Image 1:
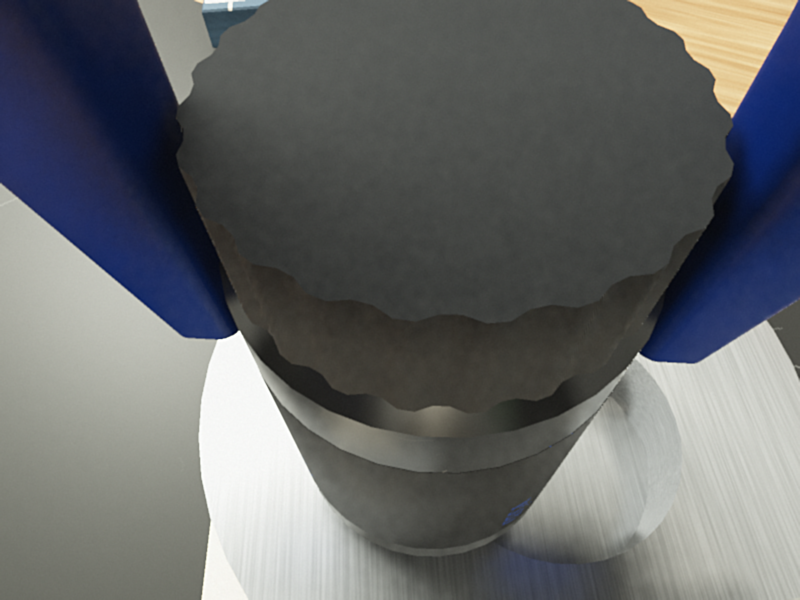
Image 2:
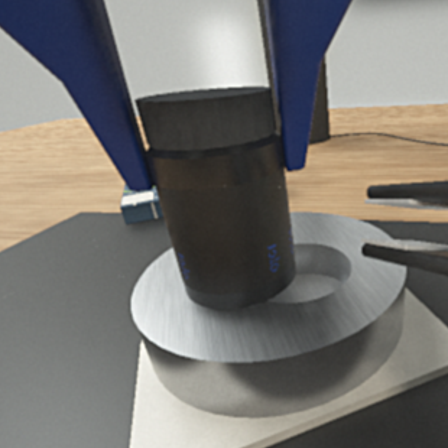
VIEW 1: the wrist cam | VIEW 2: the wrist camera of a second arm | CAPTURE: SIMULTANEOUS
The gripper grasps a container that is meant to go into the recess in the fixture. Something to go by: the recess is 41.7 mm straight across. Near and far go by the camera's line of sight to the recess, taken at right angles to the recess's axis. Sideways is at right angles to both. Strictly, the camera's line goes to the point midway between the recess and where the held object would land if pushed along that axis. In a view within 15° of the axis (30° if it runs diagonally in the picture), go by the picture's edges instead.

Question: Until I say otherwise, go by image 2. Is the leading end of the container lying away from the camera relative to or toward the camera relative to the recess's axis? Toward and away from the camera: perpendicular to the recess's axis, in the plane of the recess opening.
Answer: Toward
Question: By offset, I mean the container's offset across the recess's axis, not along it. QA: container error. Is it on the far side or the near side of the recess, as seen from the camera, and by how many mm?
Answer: Near side, 2 mm
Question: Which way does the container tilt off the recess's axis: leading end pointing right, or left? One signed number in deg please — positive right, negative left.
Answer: 0
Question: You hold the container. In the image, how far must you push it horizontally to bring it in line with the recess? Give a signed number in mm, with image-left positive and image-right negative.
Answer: -20 mm
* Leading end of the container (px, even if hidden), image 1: (427, 428)
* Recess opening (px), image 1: (550, 426)
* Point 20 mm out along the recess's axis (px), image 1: (580, 372)
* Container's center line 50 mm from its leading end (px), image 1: (440, 225)
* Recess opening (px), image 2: (297, 269)
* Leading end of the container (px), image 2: (243, 279)
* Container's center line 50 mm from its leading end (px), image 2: (215, 141)
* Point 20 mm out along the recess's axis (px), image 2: (291, 221)
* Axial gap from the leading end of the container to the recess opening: 1 mm
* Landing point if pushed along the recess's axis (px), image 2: (243, 282)
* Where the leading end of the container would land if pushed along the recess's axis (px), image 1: (427, 430)
